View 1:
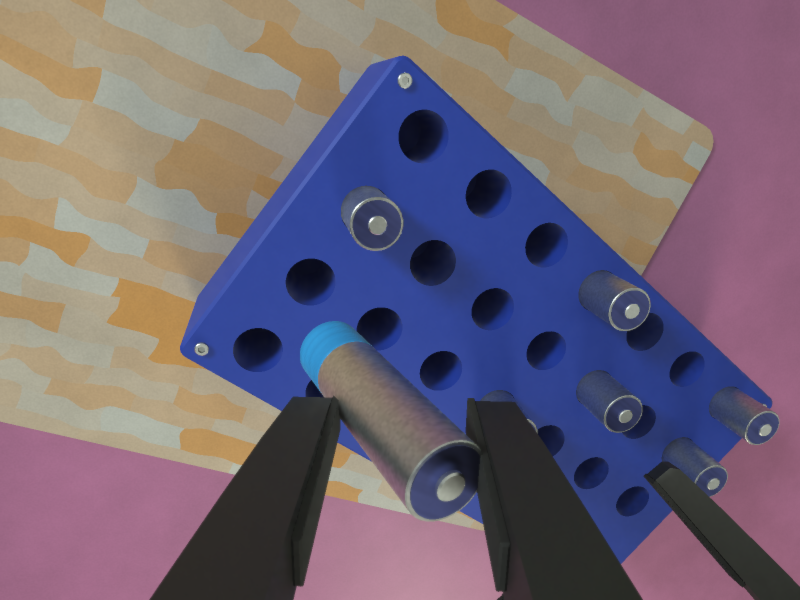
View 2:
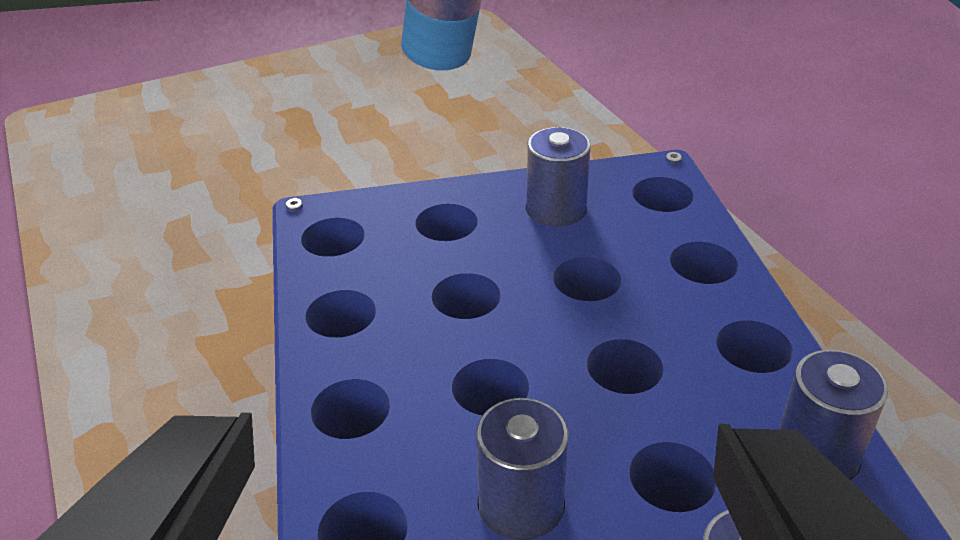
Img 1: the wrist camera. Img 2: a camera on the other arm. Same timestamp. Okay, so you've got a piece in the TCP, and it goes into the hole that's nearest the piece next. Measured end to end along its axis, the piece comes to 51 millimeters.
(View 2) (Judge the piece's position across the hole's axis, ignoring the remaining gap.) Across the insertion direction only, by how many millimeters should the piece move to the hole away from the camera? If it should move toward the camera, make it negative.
+1.8 mm

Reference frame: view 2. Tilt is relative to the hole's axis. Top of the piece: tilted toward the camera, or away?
Toward

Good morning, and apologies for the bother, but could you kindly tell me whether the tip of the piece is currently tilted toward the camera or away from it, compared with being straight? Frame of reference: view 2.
Away

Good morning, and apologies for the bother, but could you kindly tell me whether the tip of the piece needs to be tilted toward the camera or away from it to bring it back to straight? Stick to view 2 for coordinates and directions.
Toward

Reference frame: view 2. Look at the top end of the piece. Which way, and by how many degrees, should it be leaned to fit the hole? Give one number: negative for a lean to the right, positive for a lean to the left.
+9.9°

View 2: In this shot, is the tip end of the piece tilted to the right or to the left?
It's tilted to the left.
